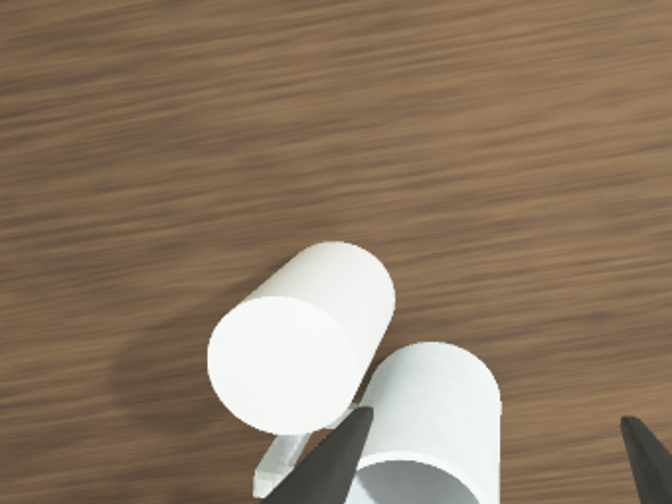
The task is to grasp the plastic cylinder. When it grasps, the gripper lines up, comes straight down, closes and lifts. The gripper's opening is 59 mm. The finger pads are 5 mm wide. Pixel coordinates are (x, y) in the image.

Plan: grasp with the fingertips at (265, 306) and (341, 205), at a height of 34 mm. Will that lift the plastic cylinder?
No.
